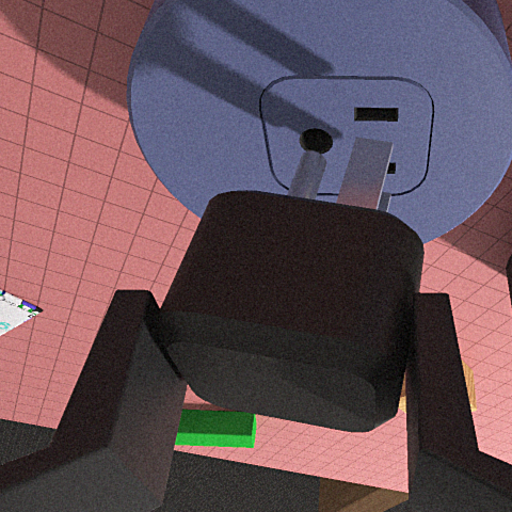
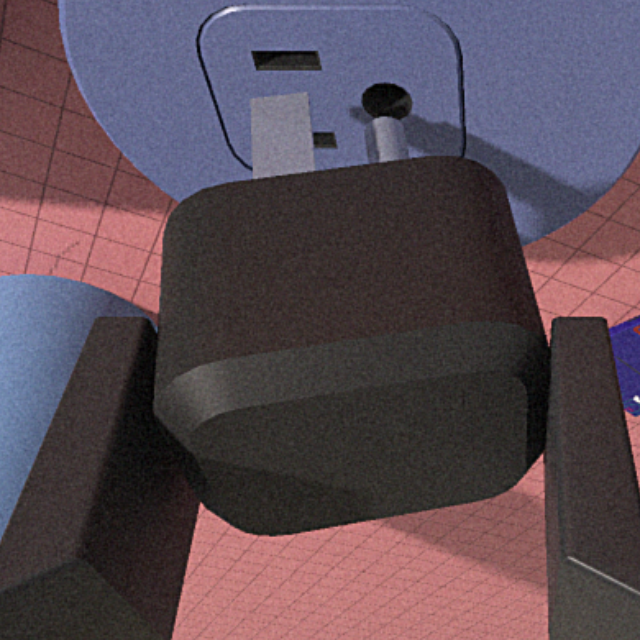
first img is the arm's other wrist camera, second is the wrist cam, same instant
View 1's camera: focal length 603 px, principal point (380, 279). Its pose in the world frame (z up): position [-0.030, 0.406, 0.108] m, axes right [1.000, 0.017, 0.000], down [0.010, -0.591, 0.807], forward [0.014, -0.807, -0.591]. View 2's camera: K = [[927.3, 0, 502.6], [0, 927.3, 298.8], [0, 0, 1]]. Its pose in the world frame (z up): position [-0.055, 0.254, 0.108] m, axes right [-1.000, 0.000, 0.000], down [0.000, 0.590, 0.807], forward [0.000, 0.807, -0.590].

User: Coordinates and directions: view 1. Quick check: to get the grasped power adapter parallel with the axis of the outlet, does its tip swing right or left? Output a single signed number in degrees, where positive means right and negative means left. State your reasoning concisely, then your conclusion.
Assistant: Tip at (346, 163)
30 mm back along its center line: (303, 305)
If it were straight, that would be at (339, 303)
The difference has a component of 37.0 px left
At about 6.68 px/mm, that's 37.0 / 6.68 = 5.5 mm
Its back end leans asin(5.5 / 30) = 11° that way, so its tip points right
Answer: -11

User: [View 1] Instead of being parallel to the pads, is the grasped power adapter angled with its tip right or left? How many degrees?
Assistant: right, 11°

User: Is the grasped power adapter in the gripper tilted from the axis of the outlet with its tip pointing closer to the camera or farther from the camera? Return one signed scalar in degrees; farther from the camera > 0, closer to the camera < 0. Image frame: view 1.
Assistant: -4
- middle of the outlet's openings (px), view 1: (348, 142)
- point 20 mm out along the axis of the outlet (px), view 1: (344, 223)
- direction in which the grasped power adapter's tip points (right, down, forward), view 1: [0.19, -0.82, 0.54]
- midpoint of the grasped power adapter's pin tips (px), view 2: (334, 136)
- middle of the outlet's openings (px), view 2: (338, 102)
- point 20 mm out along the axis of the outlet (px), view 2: (319, 227)
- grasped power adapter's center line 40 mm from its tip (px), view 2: (367, 421)
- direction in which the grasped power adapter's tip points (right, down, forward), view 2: [-0.19, -0.76, 0.62]
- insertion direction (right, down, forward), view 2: [0.00, -0.81, 0.59]
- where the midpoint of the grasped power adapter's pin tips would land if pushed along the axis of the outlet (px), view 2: (339, 102)
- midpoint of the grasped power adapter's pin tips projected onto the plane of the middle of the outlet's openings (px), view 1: (347, 141)

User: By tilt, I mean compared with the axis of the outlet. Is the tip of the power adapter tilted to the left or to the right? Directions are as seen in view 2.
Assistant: The tip is tilted to the left.

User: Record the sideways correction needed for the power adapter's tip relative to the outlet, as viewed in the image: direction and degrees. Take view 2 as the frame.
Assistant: Right, 10°
